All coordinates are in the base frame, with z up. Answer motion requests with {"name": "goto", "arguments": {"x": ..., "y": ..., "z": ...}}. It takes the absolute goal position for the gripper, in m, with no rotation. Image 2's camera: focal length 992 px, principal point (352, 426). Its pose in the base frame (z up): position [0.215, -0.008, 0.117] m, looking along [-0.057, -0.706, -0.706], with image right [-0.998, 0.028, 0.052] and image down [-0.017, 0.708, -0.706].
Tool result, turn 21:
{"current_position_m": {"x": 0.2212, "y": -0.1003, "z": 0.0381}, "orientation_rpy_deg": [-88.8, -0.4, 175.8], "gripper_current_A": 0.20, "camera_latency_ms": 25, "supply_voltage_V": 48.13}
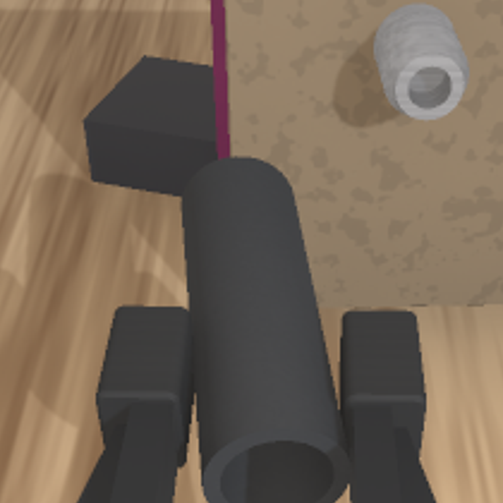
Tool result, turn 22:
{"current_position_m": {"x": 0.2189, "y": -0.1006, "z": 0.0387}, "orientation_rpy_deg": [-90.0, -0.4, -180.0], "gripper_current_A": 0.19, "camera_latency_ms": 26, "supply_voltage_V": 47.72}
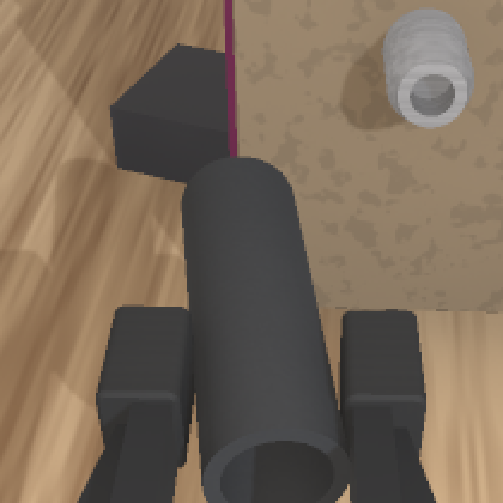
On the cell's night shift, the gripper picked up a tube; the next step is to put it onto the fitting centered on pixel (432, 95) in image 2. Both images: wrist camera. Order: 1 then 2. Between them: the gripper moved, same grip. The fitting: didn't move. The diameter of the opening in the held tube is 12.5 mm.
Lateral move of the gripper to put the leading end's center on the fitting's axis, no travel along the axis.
{"name": "goto", "arguments": {"x": 0.1926, "y": -0.1006, "z": 0.0558}}
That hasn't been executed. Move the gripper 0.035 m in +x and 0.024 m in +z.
{"name": "goto", "arguments": {"x": 0.2539, "y": -0.1006, "z": 0.0627}}
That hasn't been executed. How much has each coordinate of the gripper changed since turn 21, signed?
{"x": -0.0023, "y": -0.0003, "z": 0.0006}
